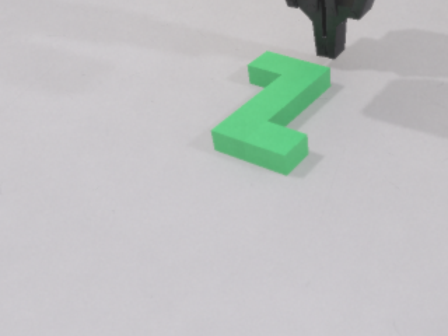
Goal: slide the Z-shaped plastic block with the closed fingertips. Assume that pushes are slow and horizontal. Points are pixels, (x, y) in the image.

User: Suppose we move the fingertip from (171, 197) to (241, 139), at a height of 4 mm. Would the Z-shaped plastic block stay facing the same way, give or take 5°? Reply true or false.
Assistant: true
